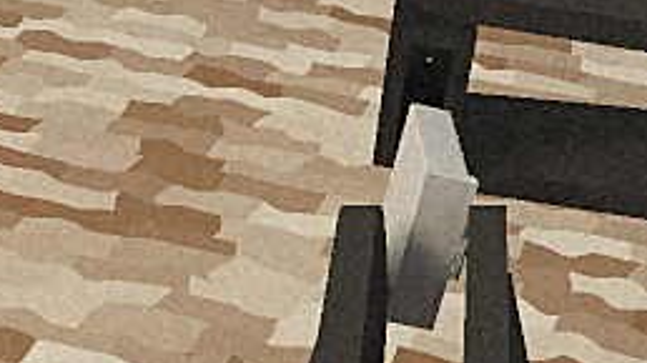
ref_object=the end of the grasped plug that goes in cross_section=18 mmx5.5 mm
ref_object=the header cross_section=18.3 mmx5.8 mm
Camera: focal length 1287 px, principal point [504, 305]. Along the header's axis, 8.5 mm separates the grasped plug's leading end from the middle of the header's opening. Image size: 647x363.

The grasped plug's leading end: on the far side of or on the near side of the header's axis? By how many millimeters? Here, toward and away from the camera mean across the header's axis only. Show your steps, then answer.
Leading end at [413, 168], header at [422, 103]
Gap along the axis ≈ 8.5 mm
Pushed straight in, it lands at [418, 130]
Its miss has a component of 27.8 px to the far side
Scale that way ≈ 5.98 px/mm
Offset = 27.8 / 5.98 = 4.6 mm
Answer: 4.6 mm to the far side
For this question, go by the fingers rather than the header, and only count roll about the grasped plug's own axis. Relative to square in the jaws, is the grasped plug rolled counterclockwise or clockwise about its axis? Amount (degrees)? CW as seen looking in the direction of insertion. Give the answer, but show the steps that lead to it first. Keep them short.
Across its leading end, its midline runs from [393, 164] to [433, 173]
Square in the fingers, that would run from [392, 169] to [434, 167]
So it's rolled about 17° clockwise
Answer: 17° clockwise
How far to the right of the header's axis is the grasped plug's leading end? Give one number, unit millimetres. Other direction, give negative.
-0.2
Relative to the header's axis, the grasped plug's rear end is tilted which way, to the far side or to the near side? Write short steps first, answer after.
If it were straight, the grasped plug would be seen about 38° from end-on
It's seen about 23° from end-on
Its rear end leans 38 - 23 = 15° to the near side, so its leading end points to the far side
Answer: near side
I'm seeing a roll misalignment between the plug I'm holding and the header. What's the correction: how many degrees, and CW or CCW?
8° CCW
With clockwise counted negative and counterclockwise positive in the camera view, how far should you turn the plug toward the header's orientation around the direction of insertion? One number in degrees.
+8°
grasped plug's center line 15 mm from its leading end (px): [422, 215]
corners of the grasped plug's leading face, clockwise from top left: [411, 101], [451, 111], [416, 232], [376, 224]
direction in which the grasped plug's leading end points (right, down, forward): [-0.13, -0.48, 0.87]
